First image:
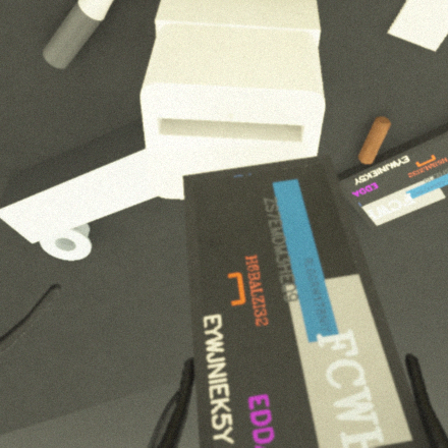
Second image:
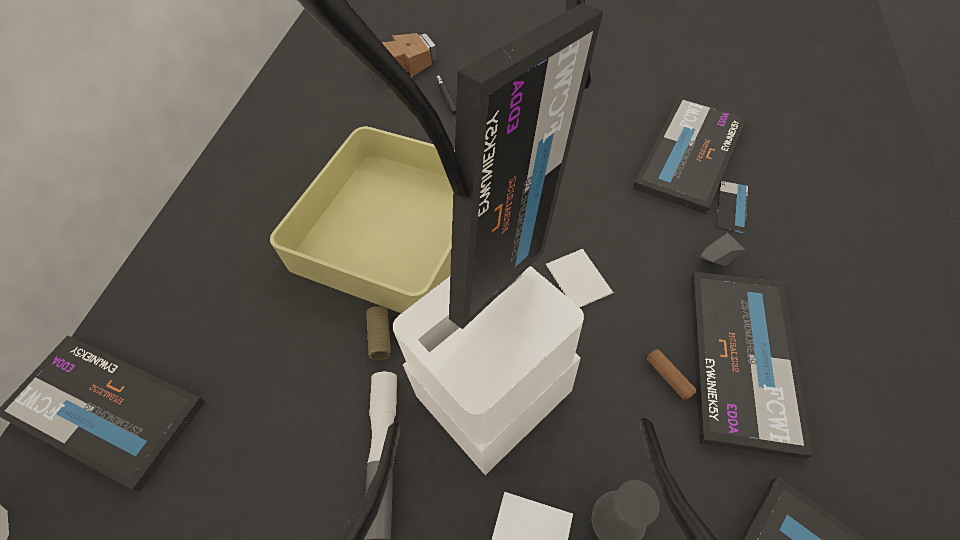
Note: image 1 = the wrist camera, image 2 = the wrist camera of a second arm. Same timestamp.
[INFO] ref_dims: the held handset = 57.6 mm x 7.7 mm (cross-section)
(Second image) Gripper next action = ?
Tilt the held handset's tail end 7.0° left and 5.1° closer to the camera, pivoting on its tip. Turn it 7.2° clockwise, as seen from its tail end. Shift the held handset 13.2 mm left and 1.2 mm closer to the camera. Then push it straight in.
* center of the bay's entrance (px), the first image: [230, 130]
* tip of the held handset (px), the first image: [256, 170]
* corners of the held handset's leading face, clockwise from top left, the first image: [182, 174], [329, 153], [328, 167], [185, 188]
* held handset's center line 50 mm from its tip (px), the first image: [277, 274]
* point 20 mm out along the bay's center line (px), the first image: [228, 163]
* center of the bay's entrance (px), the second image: [471, 306]
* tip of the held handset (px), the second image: [498, 284]
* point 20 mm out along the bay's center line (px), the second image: [468, 284]
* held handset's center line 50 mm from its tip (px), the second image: [511, 203]
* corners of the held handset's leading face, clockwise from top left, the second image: [448, 319], [530, 245], [543, 253], [462, 329]
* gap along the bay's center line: 15.6 mm
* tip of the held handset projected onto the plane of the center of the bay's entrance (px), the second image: [499, 301]
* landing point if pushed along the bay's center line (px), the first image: [257, 145]
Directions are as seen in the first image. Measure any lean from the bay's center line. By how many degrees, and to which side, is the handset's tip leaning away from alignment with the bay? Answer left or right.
8.7 degrees, left
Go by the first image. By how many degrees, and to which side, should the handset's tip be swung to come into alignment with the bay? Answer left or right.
8.7 degrees, right
